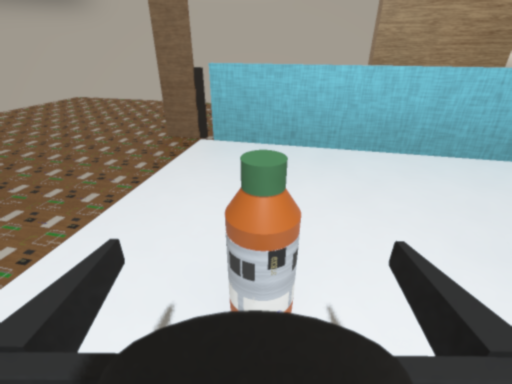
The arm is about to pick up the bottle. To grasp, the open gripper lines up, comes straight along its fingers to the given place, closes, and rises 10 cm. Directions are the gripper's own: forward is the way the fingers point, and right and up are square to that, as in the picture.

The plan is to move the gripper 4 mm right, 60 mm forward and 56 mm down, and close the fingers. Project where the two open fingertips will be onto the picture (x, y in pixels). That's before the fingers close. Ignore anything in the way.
(184, 256) and (340, 257)

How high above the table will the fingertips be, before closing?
53 mm

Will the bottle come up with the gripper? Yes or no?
Yes
